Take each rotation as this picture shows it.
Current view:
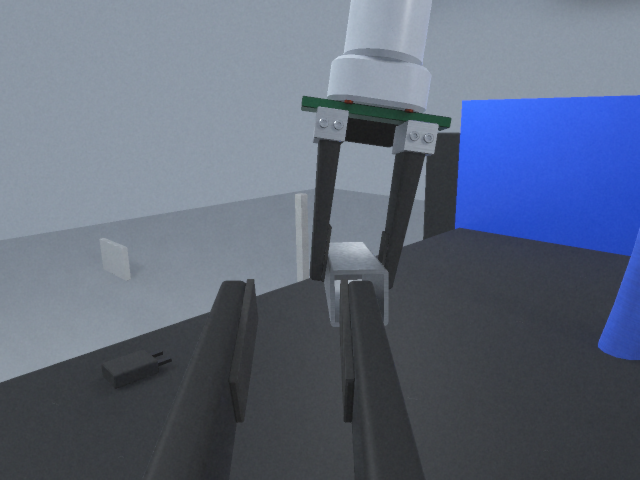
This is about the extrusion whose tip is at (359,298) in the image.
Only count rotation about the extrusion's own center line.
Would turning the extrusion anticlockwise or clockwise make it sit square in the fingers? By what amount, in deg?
9 deg clockwise
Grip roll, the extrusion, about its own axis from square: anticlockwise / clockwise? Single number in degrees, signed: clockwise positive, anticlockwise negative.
-9
